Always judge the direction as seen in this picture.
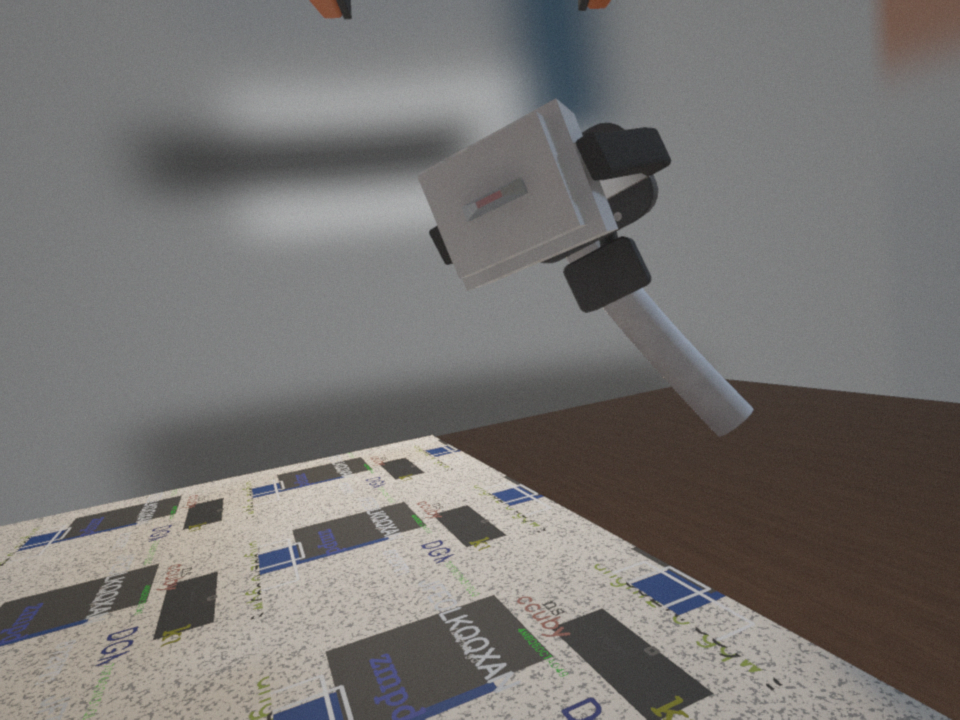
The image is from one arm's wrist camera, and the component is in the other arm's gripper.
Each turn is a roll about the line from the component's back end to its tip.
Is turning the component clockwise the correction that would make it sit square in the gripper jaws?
no
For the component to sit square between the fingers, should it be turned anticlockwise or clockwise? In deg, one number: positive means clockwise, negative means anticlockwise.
-5
